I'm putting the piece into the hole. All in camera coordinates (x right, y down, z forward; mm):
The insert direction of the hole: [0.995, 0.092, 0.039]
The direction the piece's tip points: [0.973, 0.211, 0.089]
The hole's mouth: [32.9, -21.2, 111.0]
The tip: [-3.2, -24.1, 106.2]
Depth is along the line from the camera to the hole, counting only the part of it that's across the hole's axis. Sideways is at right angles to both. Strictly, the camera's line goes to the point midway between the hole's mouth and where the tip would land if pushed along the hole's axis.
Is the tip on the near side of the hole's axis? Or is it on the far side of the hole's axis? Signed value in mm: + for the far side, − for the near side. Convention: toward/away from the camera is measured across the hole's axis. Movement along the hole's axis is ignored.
-3.5

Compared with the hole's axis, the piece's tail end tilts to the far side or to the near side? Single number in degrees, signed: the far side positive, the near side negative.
-1.4

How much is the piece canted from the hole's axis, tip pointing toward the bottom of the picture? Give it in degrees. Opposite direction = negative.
7.3
